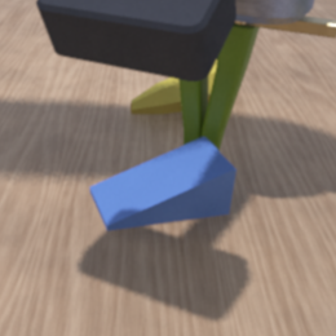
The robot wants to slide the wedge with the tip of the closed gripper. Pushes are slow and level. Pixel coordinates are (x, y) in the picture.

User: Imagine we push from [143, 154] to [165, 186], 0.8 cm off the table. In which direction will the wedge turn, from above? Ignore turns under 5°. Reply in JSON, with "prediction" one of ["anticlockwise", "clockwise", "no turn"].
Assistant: {"prediction": "anticlockwise"}
